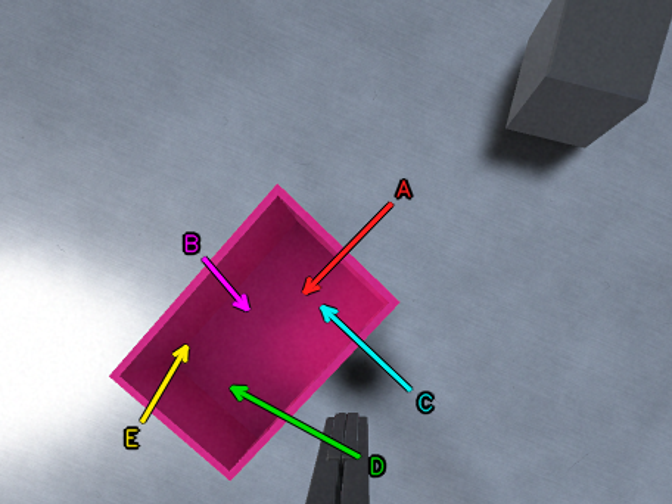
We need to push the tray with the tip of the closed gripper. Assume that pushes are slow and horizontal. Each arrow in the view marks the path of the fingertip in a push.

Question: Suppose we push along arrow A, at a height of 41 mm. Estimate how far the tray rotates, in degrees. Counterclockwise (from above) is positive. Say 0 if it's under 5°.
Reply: 0
